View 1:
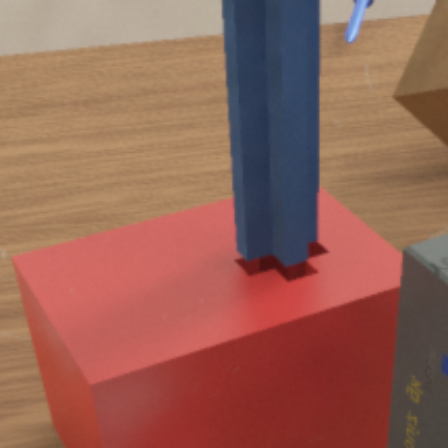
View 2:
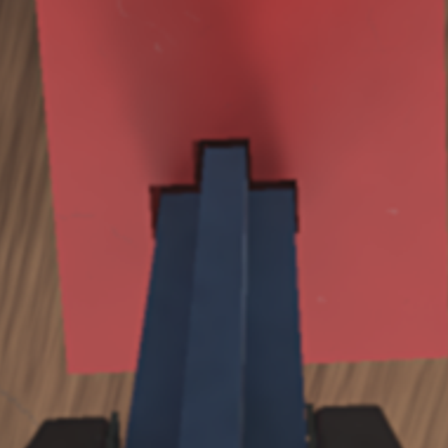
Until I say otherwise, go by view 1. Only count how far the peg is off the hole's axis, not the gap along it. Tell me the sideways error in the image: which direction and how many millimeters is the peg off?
Left, 0.8 mm
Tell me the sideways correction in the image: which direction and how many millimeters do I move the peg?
Right, 0.8 mm
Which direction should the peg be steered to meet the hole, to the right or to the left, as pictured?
It should be steered to the right.
